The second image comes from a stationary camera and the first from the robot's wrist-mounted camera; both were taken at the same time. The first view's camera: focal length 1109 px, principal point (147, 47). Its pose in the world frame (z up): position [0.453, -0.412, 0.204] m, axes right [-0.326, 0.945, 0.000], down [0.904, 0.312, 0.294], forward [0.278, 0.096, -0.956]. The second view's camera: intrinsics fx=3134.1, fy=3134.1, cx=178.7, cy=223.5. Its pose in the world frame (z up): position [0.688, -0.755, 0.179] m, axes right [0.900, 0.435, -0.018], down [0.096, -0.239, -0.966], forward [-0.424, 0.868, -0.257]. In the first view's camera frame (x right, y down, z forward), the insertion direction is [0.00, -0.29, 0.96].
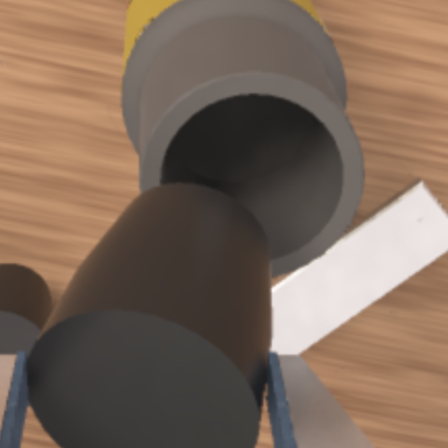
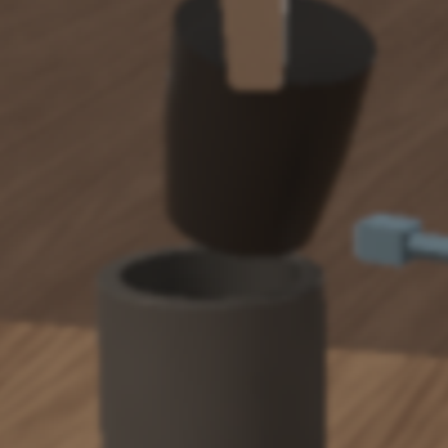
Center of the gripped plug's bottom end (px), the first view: (193, 247)
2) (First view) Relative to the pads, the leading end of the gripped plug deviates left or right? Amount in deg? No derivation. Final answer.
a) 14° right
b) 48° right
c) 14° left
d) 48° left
a
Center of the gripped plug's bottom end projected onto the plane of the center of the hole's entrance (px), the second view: (241, 291)
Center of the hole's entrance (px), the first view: (251, 180)
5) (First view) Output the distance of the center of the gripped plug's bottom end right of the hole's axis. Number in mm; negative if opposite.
-9.3
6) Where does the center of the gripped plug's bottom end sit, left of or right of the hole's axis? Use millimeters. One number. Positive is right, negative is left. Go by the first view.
-9.3
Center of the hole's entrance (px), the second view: (210, 273)
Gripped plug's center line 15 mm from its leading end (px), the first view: (166, 324)
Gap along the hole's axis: 10.4 mm
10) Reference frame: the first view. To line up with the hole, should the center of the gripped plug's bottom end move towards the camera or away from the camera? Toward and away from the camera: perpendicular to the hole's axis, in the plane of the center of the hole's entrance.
Towards
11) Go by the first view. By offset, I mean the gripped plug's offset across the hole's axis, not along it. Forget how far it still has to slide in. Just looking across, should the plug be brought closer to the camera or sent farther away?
closer
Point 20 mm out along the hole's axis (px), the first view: (266, 246)
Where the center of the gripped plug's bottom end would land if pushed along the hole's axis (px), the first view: (190, 213)
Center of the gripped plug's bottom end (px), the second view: (240, 217)
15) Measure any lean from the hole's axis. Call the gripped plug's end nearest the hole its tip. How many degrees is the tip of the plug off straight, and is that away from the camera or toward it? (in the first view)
9°, toward the camera
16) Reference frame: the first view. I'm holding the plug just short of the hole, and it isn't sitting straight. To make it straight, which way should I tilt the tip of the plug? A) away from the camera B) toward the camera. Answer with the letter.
A
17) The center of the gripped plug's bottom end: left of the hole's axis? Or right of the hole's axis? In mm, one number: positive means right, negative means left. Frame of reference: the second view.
4.2
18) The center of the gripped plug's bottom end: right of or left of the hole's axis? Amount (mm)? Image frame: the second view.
4.2 mm right
